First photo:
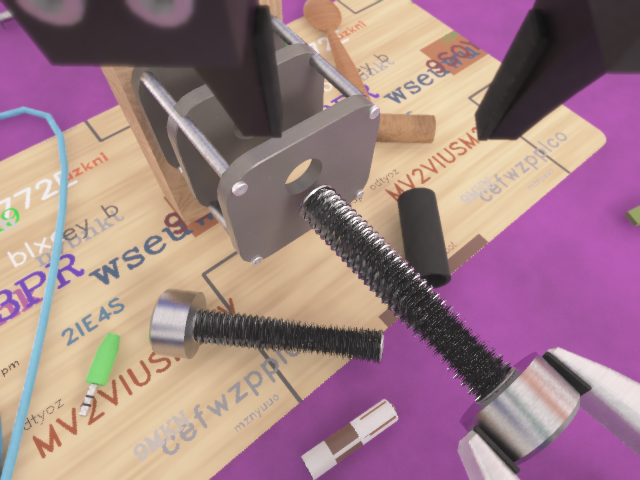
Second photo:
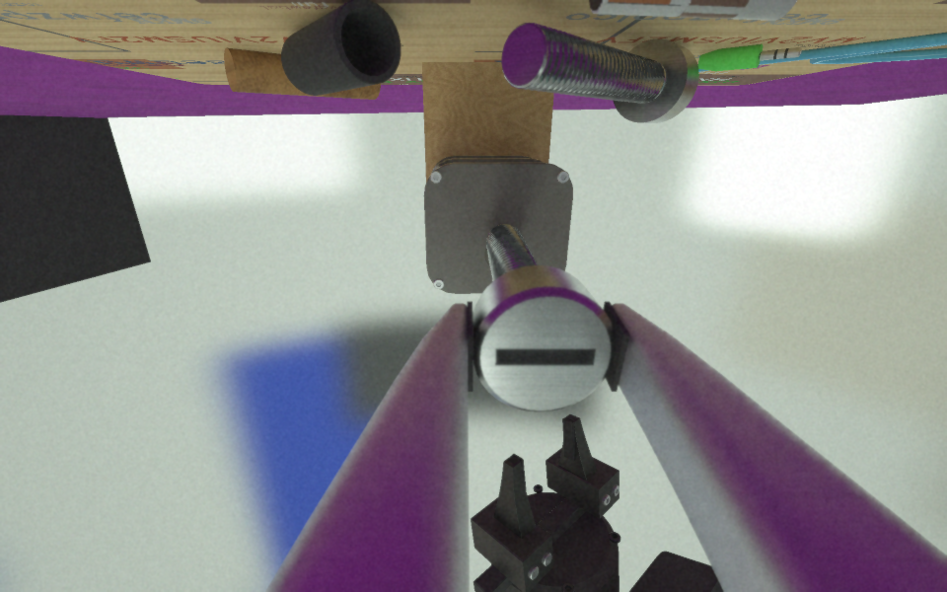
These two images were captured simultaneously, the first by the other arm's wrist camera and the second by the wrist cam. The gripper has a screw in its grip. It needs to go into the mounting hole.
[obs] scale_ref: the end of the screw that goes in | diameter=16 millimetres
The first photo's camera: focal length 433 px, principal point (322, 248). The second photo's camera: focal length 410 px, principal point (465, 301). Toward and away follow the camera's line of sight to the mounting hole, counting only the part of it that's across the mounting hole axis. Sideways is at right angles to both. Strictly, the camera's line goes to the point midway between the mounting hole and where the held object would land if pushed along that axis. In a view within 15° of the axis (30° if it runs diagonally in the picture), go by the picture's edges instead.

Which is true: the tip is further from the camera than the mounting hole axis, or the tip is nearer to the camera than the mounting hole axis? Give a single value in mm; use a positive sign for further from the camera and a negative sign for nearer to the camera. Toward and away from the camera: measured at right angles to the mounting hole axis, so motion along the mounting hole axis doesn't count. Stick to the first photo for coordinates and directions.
7
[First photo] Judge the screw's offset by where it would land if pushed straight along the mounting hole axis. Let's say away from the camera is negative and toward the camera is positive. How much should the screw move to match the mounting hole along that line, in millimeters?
+7 mm
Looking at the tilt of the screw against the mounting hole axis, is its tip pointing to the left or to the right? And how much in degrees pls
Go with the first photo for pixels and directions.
1.7° left
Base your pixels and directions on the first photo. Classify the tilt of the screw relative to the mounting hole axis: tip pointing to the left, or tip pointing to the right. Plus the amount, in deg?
1.7° left
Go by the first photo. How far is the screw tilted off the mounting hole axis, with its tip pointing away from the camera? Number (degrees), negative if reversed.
-0.8
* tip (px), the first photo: (314, 199)
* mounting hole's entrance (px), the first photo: (303, 177)
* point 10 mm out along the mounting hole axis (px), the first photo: (321, 195)
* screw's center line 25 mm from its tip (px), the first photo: (360, 247)
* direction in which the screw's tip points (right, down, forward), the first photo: [-0.64, -0.68, 0.35]
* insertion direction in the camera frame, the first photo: [-0.61, -0.70, 0.36]
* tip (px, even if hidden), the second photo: (504, 241)
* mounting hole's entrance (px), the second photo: (502, 254)
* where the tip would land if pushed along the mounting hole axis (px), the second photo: (502, 238)
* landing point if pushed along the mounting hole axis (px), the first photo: (304, 189)
